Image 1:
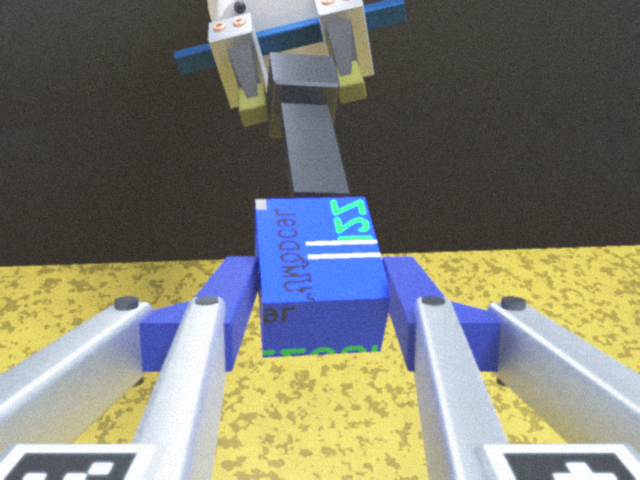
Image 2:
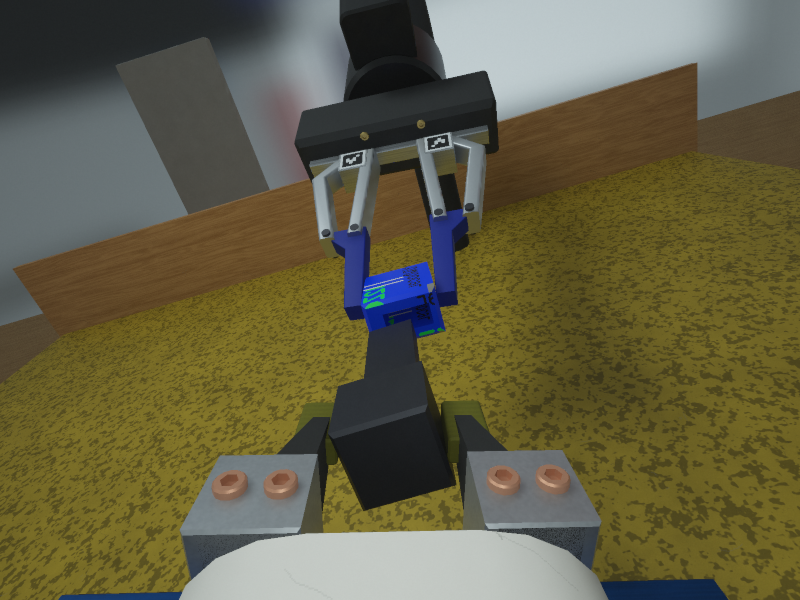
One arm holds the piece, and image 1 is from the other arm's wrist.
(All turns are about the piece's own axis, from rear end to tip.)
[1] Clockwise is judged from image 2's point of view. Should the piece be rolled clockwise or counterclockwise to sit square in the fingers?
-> Clockwise
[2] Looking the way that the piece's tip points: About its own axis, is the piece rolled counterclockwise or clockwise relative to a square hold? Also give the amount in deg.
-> Counterclockwise, 18.2°
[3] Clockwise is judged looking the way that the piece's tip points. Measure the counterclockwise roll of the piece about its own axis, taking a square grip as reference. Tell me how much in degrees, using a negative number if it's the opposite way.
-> +18.2
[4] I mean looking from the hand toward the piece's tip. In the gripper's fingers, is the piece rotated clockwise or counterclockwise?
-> Counterclockwise
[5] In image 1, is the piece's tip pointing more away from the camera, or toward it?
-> Toward
